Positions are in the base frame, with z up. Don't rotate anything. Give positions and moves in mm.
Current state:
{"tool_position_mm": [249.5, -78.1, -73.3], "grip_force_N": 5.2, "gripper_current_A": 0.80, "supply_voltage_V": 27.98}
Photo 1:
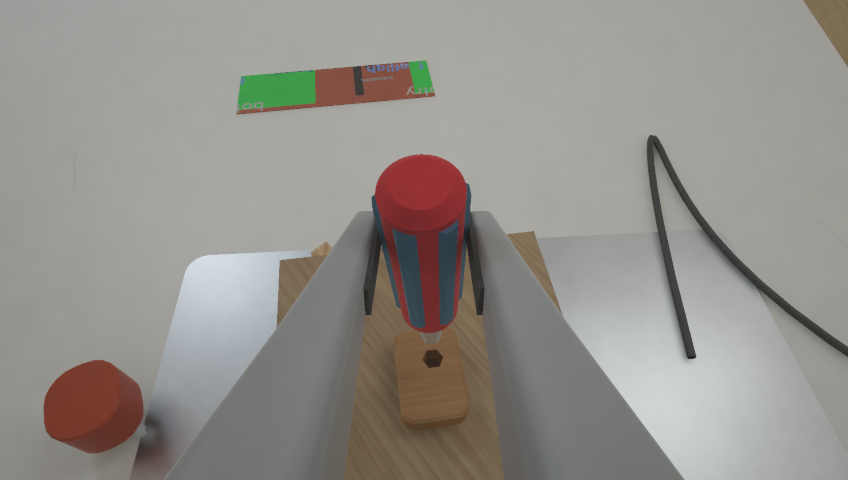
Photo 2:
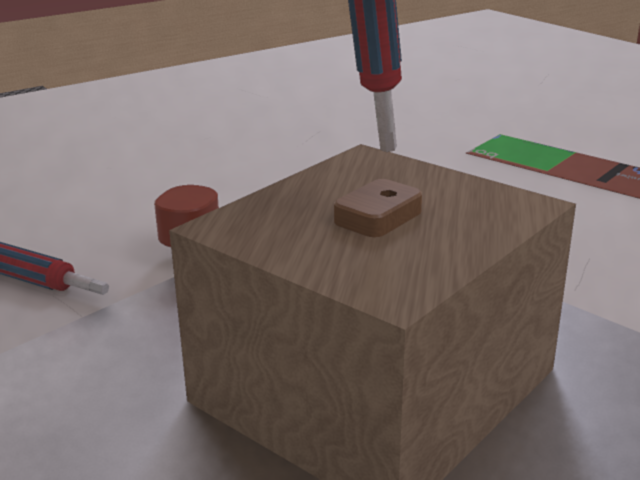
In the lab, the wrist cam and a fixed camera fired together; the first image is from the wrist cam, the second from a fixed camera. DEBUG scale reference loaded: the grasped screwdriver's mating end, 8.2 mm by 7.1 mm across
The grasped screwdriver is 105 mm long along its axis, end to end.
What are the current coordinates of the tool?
[249.5, -78.1, -73.3]

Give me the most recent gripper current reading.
0.80 A
